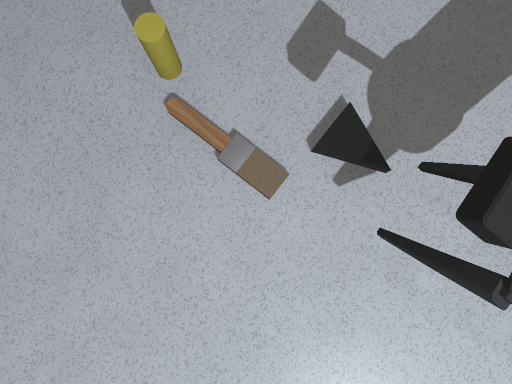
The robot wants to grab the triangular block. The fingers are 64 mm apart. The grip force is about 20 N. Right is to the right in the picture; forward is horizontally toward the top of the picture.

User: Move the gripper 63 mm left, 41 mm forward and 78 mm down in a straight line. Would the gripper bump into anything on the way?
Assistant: Yes.
